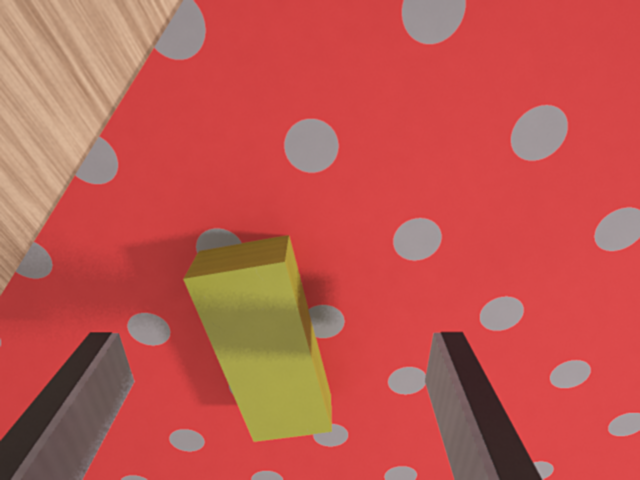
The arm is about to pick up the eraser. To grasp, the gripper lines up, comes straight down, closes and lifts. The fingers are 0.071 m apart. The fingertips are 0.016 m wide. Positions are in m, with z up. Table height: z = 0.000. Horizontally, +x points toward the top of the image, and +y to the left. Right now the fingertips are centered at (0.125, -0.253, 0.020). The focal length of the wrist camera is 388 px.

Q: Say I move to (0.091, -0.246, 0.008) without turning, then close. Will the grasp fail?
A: No.

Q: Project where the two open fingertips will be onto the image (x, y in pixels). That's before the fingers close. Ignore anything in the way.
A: (149, 407) and (380, 407)

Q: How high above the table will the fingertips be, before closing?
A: 0.008 m

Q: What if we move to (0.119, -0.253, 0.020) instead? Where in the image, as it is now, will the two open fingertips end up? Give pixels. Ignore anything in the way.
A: (134, 376) and (424, 376)
